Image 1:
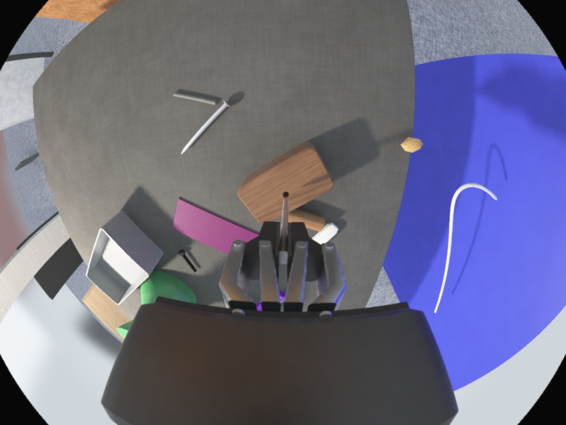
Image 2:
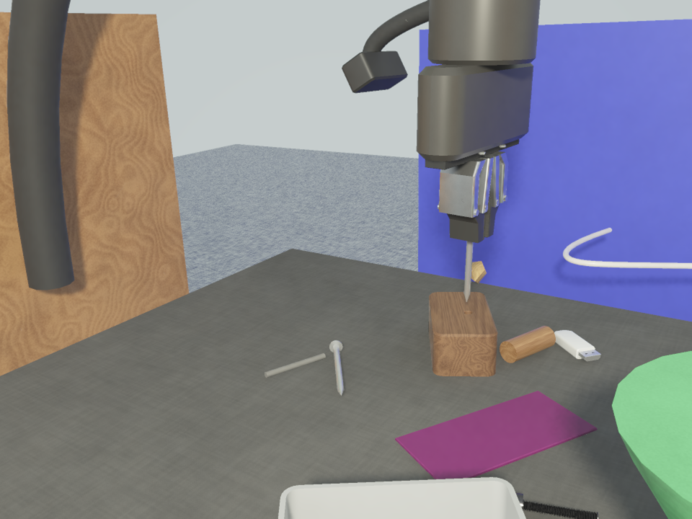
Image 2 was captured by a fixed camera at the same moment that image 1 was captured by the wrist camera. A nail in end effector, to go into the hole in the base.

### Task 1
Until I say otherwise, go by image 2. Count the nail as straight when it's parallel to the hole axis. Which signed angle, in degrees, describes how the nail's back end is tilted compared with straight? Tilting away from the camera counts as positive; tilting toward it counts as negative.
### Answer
-2°
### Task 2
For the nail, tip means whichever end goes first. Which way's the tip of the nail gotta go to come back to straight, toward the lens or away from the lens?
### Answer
Toward
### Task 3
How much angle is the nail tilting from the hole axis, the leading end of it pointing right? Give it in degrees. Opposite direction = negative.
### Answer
-1
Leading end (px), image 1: (286, 197)
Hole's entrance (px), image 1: (286, 194)
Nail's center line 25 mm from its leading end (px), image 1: (285, 211)
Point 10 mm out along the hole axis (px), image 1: (286, 199)
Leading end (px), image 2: (466, 301)
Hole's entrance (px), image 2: (467, 312)
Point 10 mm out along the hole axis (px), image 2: (468, 300)
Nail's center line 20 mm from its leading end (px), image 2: (467, 278)
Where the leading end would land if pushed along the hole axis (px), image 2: (466, 312)
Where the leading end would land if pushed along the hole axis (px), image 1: (286, 193)
